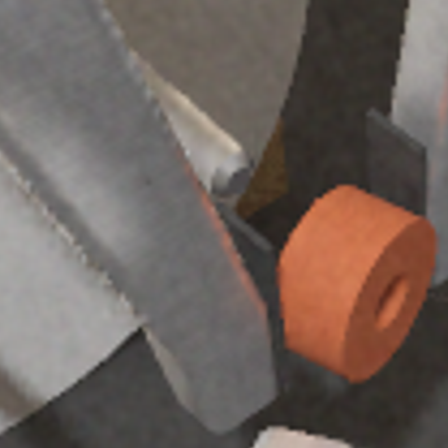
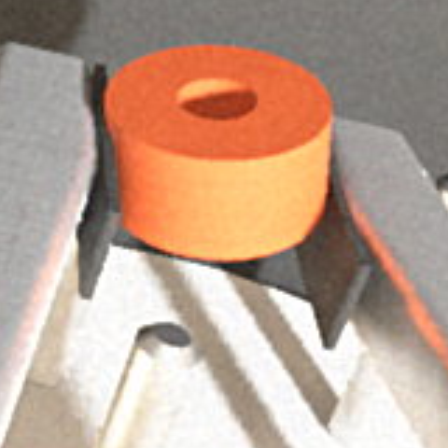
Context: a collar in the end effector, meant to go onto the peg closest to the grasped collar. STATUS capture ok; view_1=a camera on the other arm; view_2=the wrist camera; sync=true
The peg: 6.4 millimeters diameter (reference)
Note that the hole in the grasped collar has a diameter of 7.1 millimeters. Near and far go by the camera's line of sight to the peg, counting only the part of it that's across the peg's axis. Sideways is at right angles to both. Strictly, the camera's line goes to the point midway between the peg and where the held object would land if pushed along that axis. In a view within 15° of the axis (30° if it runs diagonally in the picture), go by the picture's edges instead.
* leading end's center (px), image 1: (316, 265)
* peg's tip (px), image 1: (239, 181)
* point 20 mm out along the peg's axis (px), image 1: (349, 280)
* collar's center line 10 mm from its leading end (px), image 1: (389, 301)
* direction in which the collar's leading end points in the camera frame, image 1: [-0.86, -0.42, 0.30]
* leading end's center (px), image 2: (213, 194)
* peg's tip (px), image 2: (172, 334)
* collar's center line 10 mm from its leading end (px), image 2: (217, 100)
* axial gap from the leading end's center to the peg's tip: 14.0 mm
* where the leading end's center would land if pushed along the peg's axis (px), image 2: (168, 315)
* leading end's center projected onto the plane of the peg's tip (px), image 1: (241, 197)
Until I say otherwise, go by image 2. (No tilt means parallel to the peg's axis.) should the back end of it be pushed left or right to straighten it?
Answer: right
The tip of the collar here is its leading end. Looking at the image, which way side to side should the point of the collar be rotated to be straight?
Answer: Left
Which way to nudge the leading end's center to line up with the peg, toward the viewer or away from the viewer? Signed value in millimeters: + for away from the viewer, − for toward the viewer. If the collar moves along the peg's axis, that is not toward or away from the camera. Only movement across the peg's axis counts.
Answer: -2.7
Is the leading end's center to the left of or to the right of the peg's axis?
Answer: left
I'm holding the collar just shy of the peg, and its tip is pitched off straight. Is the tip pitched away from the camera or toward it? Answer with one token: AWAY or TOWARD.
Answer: AWAY
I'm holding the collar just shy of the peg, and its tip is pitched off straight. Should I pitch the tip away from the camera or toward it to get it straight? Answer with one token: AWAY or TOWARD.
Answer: TOWARD
